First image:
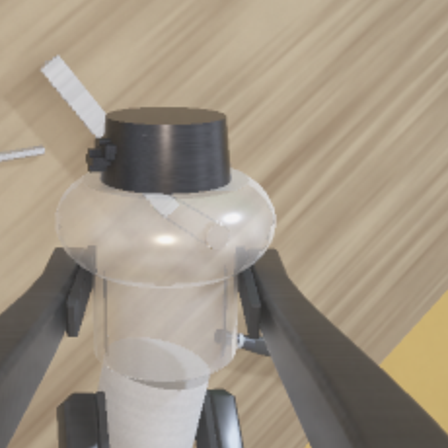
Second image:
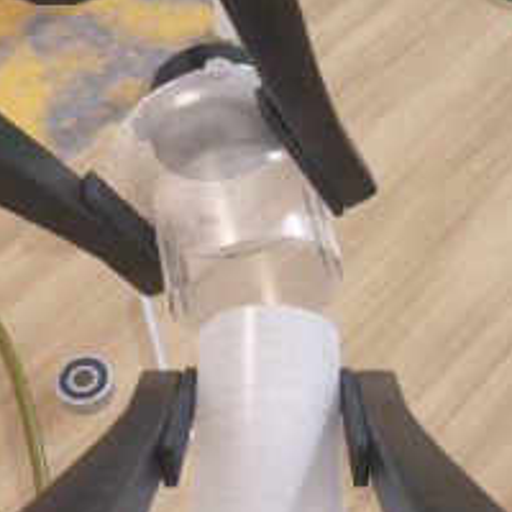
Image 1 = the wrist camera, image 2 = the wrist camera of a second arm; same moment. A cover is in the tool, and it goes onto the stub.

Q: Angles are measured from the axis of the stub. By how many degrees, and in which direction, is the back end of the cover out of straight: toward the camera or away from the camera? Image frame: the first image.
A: 3.5°, toward the camera

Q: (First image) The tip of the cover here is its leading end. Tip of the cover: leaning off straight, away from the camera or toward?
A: Away

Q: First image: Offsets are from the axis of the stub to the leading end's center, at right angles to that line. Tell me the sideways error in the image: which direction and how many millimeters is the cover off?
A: Right, 1 mm

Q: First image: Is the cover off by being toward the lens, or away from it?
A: Toward the lens, 6 mm.

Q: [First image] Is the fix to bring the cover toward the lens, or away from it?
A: Away from the lens, 6 mm.

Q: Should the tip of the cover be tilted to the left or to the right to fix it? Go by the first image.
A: The tip should be tilted to the left.

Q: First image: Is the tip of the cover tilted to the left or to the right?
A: The tip is tilted to the right.
